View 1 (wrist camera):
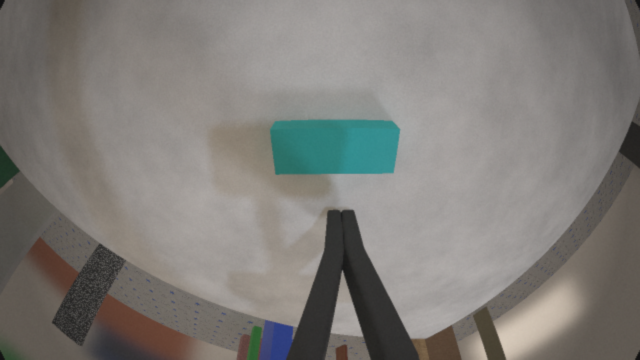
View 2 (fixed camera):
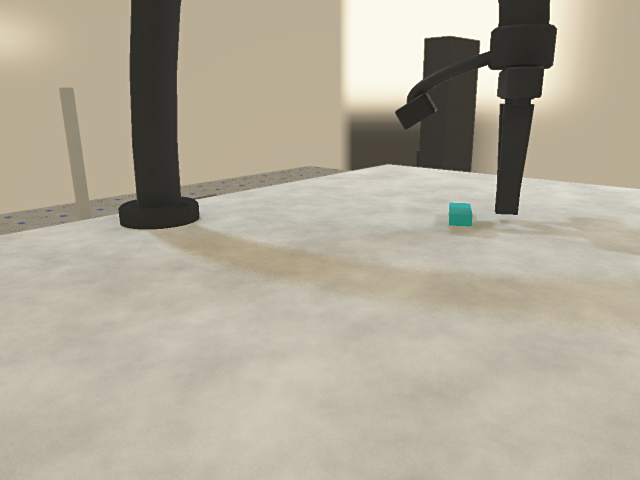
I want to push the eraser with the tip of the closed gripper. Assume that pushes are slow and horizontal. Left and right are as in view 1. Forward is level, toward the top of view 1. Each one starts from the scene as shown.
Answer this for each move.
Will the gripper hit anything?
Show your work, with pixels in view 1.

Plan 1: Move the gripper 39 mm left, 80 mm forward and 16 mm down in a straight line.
Path of the gripper's tip: (340, 224) to (268, 84)
Height above the table: 9 mm to -7 mm
After 31 mm, a finger hits the eraser at (314, 164).
Answer: Yes

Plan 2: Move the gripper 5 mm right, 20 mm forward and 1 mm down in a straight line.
Path of the gripper's tip: (340, 224) to (351, 196)
Height above the table: 9 mm to 8 mm
Nothing is in the way.
Answer: No

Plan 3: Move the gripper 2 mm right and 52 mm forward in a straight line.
Path of the gripper's tip: (340, 224) to (349, 146)
Height above the table: 9 mm to 9 mm
After 27 mm, a finger hits the eraser at (341, 169).
Answer: Yes
